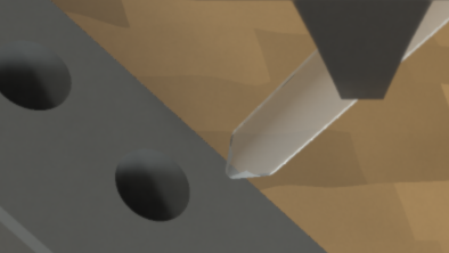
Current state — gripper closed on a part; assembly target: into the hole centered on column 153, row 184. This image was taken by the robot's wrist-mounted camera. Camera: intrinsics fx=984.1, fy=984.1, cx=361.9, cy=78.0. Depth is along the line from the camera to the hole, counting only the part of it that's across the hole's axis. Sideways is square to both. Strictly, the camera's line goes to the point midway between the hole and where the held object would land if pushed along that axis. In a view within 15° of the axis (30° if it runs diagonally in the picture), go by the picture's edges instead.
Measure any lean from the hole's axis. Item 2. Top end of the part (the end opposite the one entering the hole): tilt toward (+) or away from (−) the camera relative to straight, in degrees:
3°

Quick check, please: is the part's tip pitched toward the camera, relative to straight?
No

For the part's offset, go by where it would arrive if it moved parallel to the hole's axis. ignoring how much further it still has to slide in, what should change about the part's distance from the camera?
make it closer

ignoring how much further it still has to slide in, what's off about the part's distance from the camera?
it's too far

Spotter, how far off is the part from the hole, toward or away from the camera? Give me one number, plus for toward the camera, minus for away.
-6.5 mm

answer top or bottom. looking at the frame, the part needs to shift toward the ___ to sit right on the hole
top
